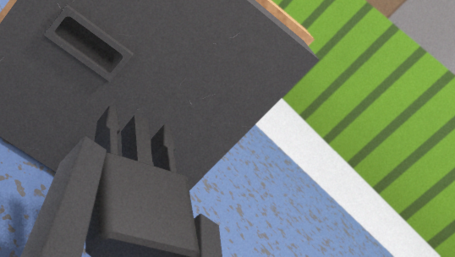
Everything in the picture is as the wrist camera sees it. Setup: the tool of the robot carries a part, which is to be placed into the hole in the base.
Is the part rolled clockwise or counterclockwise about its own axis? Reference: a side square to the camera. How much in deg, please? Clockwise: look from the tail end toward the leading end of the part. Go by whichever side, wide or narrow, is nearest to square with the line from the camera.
clockwise, 32.9°
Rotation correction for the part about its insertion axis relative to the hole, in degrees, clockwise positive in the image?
+8.3
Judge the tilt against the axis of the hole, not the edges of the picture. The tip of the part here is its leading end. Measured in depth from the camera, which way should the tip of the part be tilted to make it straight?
Away from the camera
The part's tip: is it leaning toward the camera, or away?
toward
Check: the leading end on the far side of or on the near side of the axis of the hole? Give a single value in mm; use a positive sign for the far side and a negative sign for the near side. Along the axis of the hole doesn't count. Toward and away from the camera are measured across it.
9.9
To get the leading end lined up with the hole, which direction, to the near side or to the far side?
near side
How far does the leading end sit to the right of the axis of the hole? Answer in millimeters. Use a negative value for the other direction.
17.4
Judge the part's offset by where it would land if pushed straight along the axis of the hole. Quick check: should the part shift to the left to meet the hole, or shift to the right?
It should shift to the left.
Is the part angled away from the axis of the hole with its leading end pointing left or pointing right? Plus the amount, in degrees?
left, 8.2°
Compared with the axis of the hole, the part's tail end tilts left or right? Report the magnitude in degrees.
right, 8.2°
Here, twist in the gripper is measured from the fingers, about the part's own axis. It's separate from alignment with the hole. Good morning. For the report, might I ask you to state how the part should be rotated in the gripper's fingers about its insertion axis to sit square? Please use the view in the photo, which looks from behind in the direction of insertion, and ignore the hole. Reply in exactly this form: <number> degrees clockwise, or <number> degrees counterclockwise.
6.6 degrees clockwise
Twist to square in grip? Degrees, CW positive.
+6.6°
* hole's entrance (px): (88, 45)
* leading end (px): (134, 124)
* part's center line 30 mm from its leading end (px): (141, 221)
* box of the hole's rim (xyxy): [52, 14, 124, 74]
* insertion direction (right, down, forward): [-0.01, -0.37, 0.93]
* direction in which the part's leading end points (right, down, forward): [-0.09, -0.65, 0.75]
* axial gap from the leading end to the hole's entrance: 27.5 mm
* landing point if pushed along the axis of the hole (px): (136, 82)
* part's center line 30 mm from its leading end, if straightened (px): (130, 190)
